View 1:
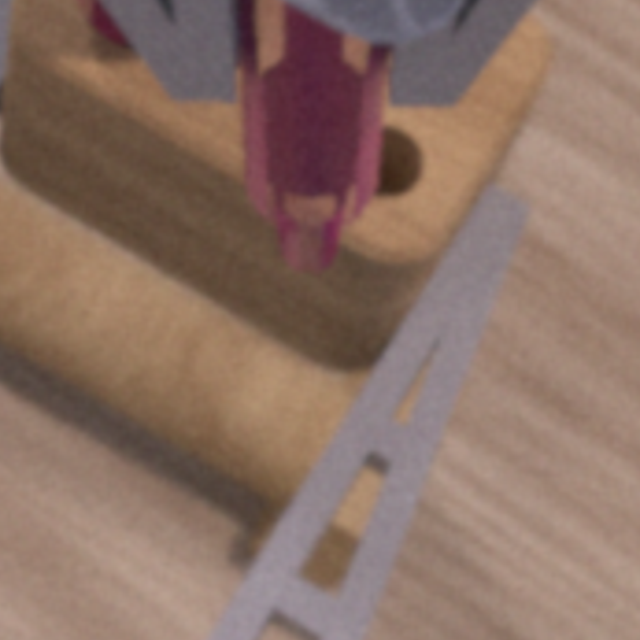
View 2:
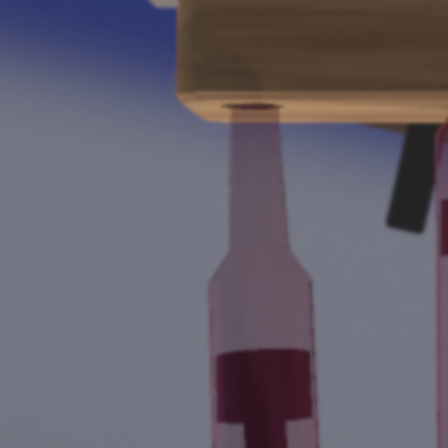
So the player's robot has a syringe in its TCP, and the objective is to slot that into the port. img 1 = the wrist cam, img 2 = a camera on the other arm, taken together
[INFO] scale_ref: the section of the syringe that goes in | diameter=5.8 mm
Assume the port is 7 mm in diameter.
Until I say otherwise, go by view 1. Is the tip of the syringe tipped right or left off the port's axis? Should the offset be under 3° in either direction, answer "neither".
right
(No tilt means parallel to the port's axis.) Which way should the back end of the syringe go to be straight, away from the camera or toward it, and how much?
Away from the camera, 10 degrees.
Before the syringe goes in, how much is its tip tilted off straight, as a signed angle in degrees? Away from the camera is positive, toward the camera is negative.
+10°
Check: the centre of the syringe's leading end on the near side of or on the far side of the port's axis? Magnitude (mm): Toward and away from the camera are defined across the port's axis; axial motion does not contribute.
near side, 10 mm
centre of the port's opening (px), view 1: [383, 161]
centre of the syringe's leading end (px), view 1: [309, 245]
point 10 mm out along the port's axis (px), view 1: [405, 103]
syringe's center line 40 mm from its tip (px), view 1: [313, 57]
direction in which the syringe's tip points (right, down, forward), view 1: [-0.01, 0.32, 0.95]
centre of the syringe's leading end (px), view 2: [254, 108]
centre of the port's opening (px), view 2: [252, 106]
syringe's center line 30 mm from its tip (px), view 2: [264, 416]
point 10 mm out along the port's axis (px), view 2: [251, 200]
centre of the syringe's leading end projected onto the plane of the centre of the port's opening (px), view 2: [254, 95]
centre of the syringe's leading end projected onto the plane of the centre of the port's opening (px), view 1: [306, 251]
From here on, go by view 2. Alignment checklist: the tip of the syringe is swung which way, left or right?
left
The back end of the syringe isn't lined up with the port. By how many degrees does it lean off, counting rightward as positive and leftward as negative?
+2°
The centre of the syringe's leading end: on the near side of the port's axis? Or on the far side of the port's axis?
near side
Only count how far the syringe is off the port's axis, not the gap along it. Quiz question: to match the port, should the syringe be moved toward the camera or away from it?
Away from it
